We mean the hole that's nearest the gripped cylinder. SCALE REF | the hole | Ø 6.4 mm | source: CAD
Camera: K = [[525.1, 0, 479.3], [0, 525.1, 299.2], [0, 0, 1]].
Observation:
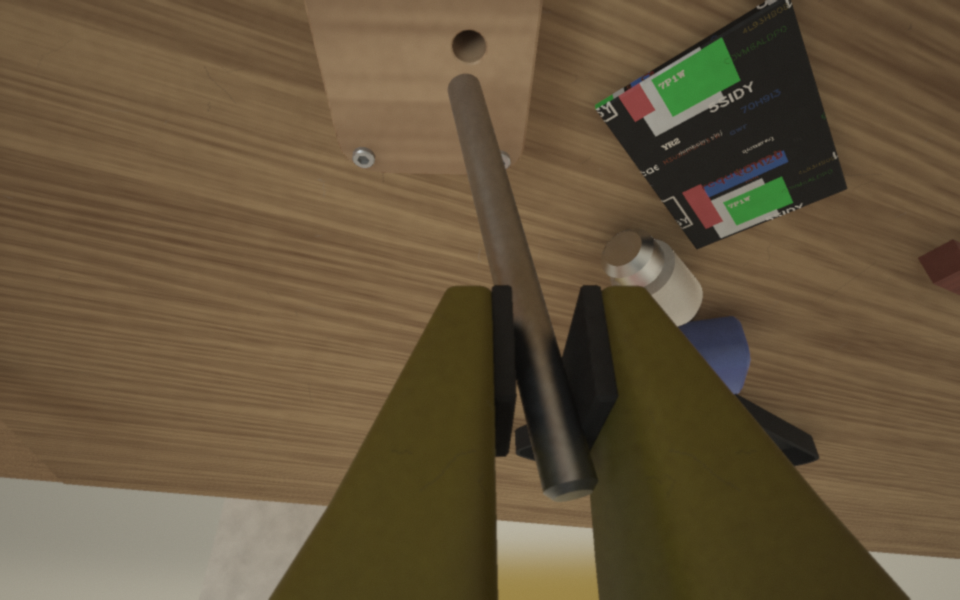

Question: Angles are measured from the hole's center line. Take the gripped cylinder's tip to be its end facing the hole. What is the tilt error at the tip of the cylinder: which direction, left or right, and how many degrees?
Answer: Left, 10°
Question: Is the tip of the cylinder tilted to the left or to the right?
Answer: The tip is tilted to the left.
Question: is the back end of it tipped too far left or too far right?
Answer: right
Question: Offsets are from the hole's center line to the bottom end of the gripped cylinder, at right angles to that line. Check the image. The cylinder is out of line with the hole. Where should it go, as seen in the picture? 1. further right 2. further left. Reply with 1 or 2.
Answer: 1
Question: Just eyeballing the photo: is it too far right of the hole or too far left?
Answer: It's too far left.
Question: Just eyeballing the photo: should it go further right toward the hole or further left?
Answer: It should go further right.
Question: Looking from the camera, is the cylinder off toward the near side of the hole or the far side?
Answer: Far side
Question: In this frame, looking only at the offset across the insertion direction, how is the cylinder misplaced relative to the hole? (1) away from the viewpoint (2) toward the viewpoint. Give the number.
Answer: 1
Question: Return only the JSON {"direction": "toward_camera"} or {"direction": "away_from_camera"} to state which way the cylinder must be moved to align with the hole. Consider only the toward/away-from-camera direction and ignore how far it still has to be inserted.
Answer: {"direction": "toward_camera"}
